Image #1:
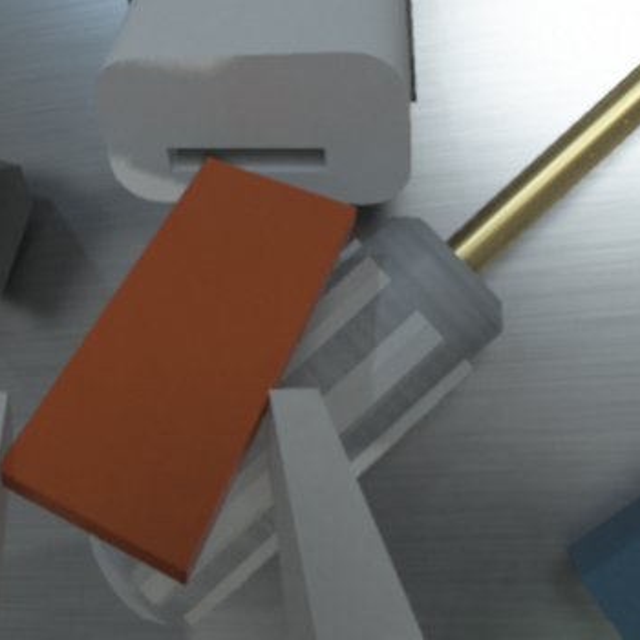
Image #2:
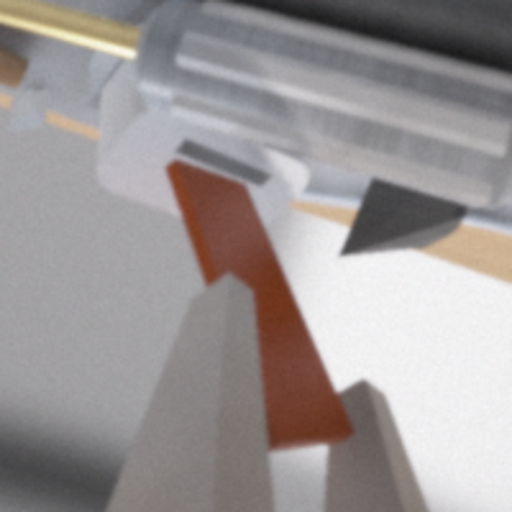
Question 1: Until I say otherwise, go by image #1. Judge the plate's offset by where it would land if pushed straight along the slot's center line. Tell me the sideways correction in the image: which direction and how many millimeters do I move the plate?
Left, 6 mm
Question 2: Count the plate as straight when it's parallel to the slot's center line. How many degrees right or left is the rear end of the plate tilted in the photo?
15° left.
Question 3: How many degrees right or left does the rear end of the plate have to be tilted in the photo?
15° right.
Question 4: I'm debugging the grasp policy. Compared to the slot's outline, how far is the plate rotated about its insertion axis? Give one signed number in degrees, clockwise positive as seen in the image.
10°
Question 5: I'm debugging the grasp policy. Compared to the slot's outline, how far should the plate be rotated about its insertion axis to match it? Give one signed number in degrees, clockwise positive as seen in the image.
-10°
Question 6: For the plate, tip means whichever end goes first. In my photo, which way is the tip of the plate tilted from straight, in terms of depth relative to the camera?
Toward the camera
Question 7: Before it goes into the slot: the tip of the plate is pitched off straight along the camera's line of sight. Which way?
Toward the lens
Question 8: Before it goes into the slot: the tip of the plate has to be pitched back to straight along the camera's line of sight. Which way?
Away from the lens
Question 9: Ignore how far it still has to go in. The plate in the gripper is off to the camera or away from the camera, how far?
To the camera, 1 mm.
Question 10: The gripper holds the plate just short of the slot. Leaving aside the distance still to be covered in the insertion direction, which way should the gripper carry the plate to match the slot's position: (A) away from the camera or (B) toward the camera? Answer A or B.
A
